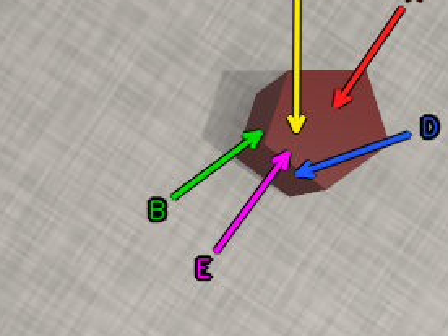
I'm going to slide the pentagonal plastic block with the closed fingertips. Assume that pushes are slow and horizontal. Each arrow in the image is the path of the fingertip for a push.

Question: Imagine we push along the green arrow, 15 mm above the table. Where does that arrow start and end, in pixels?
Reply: From (174, 196) to (259, 133)

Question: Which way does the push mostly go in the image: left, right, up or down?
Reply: right

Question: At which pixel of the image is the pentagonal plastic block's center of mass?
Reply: (307, 132)

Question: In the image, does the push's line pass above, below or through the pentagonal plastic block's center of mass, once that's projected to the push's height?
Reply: Above it

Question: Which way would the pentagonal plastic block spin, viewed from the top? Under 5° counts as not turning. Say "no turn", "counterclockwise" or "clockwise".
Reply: clockwise
